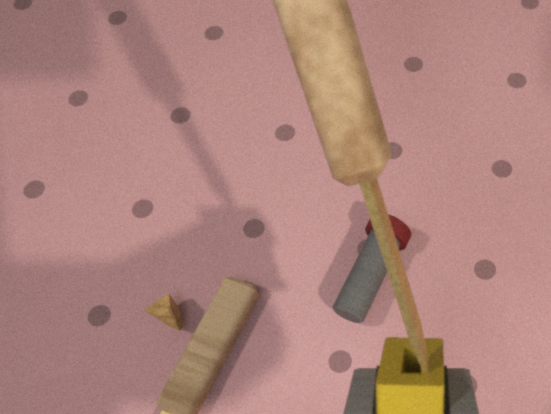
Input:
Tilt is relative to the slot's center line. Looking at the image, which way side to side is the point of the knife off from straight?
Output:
Right
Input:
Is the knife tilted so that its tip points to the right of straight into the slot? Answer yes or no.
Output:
yes
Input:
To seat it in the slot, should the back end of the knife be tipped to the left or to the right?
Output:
right
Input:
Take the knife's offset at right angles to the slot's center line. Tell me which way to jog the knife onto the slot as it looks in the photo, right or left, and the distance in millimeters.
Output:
Left, 3.1 millimeters
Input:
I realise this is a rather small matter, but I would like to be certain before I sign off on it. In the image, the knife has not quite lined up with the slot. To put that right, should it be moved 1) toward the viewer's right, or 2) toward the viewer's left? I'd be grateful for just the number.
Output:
2
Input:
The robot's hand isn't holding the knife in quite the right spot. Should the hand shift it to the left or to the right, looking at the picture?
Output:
It should shift it to the left.
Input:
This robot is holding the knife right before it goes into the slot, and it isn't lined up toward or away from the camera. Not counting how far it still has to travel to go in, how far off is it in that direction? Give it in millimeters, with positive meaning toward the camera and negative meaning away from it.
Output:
+3.2 mm
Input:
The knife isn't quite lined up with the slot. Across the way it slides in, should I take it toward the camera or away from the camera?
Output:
away
